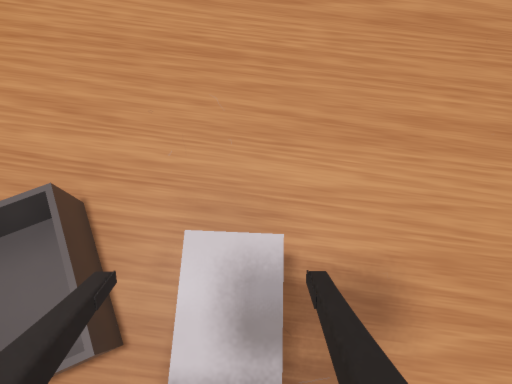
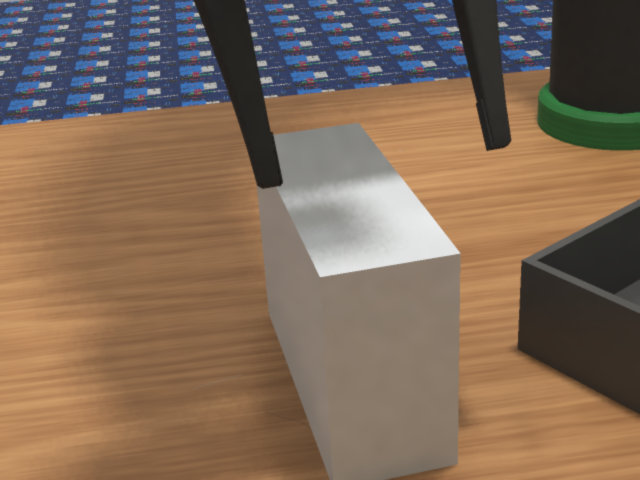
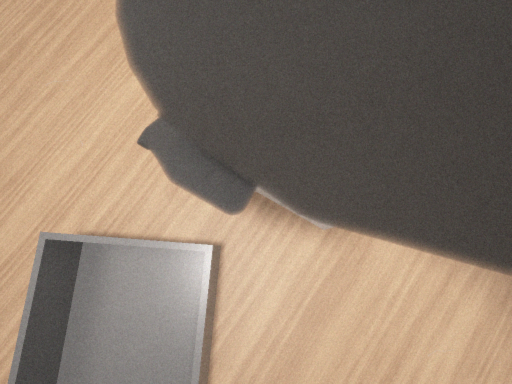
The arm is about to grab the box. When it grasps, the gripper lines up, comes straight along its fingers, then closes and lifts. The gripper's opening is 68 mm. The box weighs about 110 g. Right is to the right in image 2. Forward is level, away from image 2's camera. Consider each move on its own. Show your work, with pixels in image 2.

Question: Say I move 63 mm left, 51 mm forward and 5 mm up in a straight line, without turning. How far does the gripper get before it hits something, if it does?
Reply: Path of the gripper's tip: [388, 166] to [203, 106]
Height above the table: 106 mm to 111 mm
Nothing is in the way.
Answer: All the way

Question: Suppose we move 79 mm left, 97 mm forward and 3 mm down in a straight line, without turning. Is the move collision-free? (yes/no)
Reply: Path of the gripper's tip: [388, 166] to [175, 86]
Height above the table: 106 mm to 103 mm
Nothing is in the way.
Answer: yes
